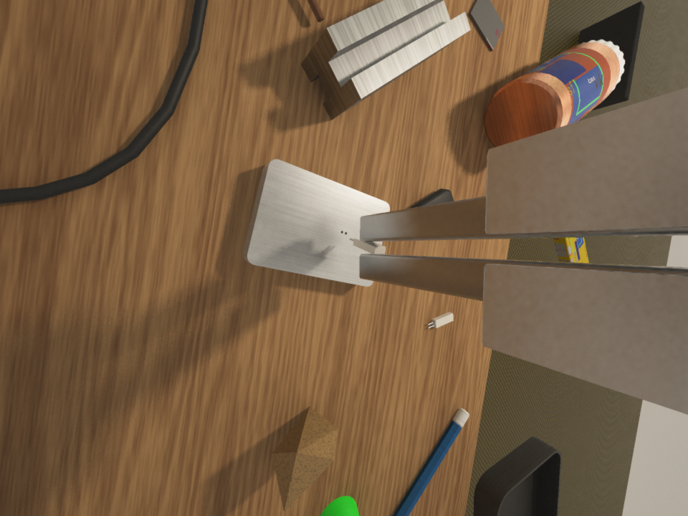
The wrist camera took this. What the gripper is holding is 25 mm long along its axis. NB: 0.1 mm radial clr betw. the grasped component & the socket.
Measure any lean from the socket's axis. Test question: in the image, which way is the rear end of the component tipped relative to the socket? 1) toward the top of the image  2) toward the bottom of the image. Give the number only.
2
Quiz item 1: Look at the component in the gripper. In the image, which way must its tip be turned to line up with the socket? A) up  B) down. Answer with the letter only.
B
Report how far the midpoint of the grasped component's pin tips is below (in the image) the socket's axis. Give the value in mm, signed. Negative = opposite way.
3.1
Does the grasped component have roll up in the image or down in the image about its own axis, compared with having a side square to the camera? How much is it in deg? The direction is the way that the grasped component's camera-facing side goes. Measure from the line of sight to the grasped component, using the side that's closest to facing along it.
Unclear from this view: probably between 16.0° up and 25.0° down. A closer look or another angle would help.
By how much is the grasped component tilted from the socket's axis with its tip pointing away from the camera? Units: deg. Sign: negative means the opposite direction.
1.5
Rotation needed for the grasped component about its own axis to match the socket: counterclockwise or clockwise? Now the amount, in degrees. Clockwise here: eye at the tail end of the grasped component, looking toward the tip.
Hard to tell from this view: somewhere between 20.0° clockwise and 21.0° counterclockwise. I'd look again from closer, or from another side.
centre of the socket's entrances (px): x=344, y=232
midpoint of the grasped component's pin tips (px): x=352, y=239
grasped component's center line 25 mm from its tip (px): x=379, y=250
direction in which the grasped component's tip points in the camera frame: [-0.45, -0.26, 0.86]
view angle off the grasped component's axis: 31.5°
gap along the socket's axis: 8.0 mm
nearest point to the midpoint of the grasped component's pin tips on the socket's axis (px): x=351, y=233
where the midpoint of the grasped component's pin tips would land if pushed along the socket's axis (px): x=344, y=238
